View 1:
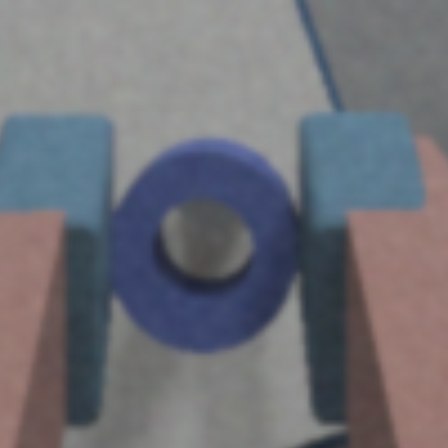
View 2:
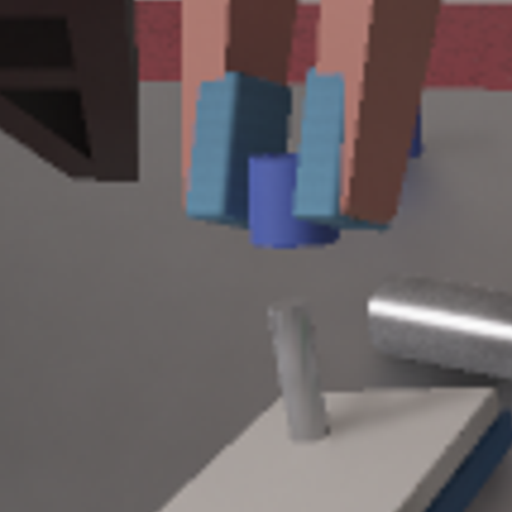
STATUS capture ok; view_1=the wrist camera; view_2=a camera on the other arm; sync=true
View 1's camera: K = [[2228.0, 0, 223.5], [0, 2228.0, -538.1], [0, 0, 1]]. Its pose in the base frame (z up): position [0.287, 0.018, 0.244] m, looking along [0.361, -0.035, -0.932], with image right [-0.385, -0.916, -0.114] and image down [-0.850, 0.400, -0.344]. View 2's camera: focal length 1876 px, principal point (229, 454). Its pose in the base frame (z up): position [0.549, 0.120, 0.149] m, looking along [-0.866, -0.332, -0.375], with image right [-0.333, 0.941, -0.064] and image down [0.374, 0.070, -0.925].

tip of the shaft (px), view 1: (213, 189)
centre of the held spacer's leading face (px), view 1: (209, 230)
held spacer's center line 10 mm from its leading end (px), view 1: (204, 246)
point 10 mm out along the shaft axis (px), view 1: (212, 177)
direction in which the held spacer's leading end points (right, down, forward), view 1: [0.03, 0.22, 0.97]
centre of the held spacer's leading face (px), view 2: (294, 242)
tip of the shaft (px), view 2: (287, 303)
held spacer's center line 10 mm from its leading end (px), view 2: (292, 173)
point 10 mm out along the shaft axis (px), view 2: (276, 237)
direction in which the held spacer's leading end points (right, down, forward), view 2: [0.04, 0.97, 0.23]
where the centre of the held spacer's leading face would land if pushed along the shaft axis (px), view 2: (303, 296)
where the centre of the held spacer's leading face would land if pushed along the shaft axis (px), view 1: (210, 237)
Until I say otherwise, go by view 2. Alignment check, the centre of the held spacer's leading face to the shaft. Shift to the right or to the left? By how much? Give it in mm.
left, 2.5 mm
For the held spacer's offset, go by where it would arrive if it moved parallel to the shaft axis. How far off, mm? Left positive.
-2.5 mm
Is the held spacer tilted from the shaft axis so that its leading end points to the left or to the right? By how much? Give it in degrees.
left, 7.9°
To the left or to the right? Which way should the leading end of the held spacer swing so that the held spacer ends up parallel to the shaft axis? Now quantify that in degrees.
right, 7.9°
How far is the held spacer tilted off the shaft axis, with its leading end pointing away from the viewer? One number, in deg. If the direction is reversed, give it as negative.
-5.9
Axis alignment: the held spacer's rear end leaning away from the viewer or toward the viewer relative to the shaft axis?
away
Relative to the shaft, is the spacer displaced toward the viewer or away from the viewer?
Away from the viewer
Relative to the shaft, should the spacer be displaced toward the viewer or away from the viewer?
Toward the viewer
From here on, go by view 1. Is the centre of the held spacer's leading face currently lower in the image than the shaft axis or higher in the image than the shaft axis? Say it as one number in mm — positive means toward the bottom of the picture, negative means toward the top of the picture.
3.5
